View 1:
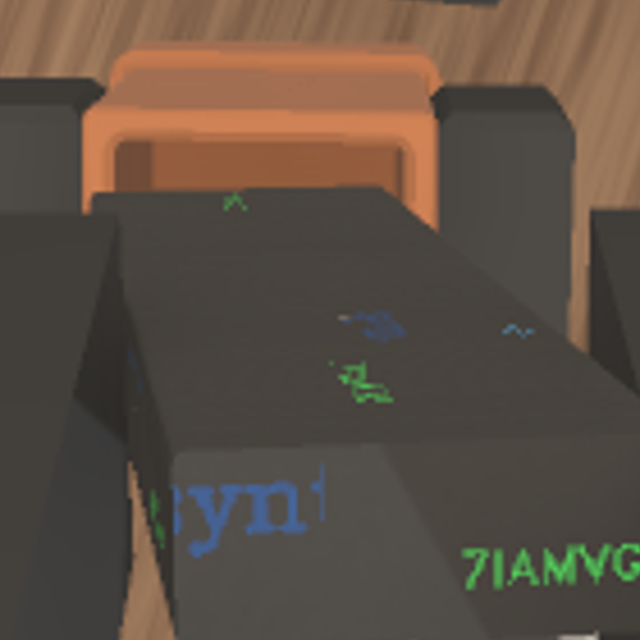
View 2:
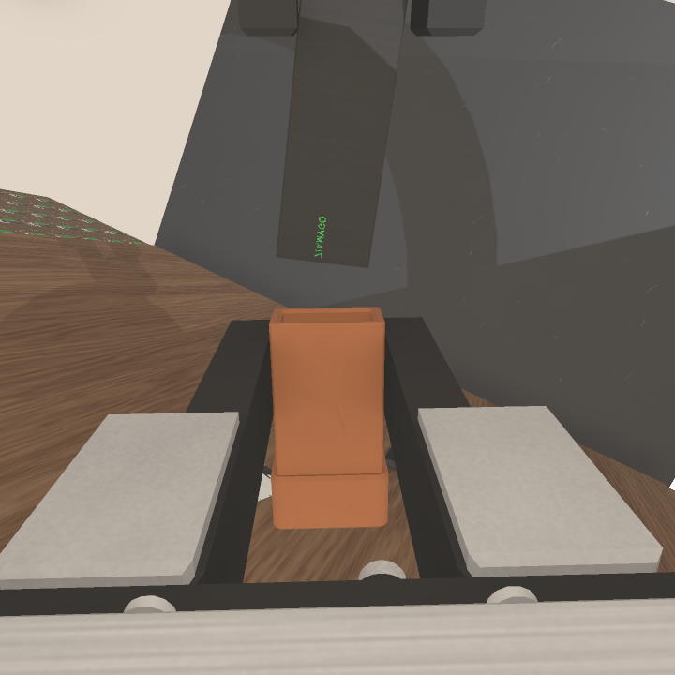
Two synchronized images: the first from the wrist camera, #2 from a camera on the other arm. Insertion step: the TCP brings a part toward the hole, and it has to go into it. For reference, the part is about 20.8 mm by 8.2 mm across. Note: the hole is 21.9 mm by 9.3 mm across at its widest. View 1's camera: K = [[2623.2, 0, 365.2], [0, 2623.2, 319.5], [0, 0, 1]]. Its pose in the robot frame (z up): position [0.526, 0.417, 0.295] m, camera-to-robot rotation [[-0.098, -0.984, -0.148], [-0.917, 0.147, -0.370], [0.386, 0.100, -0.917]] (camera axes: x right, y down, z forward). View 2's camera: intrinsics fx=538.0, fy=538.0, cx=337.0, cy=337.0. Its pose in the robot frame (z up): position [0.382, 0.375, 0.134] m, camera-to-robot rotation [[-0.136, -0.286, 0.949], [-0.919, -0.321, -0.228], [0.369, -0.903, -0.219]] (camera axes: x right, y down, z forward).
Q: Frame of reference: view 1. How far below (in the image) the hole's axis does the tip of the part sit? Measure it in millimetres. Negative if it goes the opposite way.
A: +1.2
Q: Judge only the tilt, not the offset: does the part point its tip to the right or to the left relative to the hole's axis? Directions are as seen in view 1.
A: Left
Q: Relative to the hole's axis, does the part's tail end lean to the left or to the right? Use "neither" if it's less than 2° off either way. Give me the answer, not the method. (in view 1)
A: Right
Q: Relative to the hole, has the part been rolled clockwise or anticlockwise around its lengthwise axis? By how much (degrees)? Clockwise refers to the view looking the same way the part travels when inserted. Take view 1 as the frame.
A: Anticlockwise, 1.3°
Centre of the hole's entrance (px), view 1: (259, 204)
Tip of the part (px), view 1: (239, 246)
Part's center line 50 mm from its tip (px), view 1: (331, 386)
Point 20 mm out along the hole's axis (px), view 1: (248, 242)
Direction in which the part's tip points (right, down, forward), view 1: [-0.14, -0.17, 0.97]
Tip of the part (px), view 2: (322, 259)
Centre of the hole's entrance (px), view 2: (327, 314)
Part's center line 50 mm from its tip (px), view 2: (351, 13)
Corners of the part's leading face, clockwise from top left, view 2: (278, 251), (365, 261), (368, 268), (275, 257)
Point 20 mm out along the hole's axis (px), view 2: (325, 230)
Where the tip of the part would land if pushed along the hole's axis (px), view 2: (323, 316)
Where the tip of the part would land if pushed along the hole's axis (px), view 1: (247, 220)
